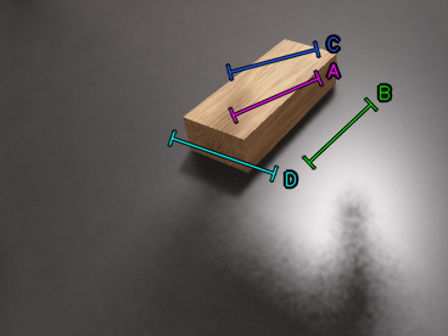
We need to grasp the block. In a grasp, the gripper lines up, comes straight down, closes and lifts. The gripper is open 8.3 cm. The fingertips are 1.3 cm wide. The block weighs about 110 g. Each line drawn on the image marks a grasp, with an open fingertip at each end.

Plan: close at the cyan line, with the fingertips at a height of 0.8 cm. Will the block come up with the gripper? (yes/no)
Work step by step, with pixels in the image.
Open fingertips: [172, 138] and [274, 173]
Way in: clear.
The fingers overlap it by 2.1 cm from their tips.
Width at the pads: 4.9 cm
Once gripped, the pads press on it head-on.
Weight: about 110 g
Center of mass: [268, 98], 6.3 cm horizontally from the middle of where it's gripped
The pads can hold that.
Answer: yes
